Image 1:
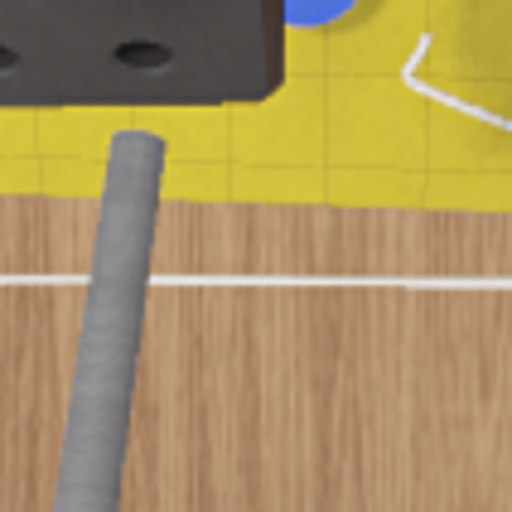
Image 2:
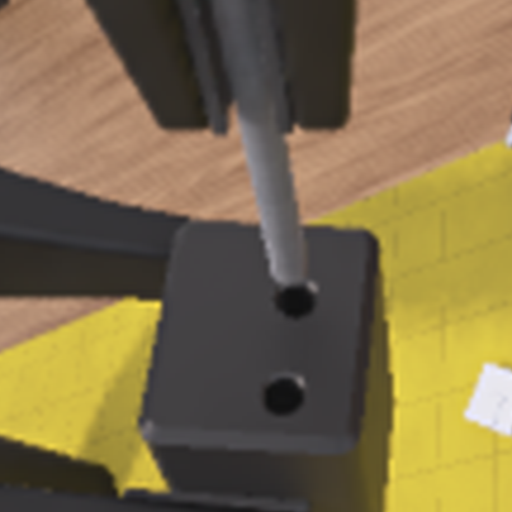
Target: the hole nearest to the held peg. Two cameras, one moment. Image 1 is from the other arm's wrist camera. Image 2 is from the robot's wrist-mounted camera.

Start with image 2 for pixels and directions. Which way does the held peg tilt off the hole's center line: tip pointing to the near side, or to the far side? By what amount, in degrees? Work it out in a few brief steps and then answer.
Tip at (290, 268)
50 mm back along its center line: (252, 77)
If it were straight, that would be at (244, 48)
The difference has a component of 29.5 px to the near side
At about 7.13 px/mm, that's 29.5 / 7.13 = 4.1 mm
Its tail end leans asin(4.1 / 50) = 5° that way, so its tip points to the far side
So: far side, 5°
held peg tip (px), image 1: (138, 142)
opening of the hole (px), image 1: (143, 59)
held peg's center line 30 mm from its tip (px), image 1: (90, 477)
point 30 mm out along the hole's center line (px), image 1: (123, 366)
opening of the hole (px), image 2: (296, 298)
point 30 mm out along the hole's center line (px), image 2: (273, 188)
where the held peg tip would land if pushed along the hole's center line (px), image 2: (296, 298)
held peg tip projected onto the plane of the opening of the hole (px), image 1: (144, 59)

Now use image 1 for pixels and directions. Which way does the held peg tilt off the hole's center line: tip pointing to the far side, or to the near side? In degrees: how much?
near side, 2°

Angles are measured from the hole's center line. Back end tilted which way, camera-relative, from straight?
Away from the camera.
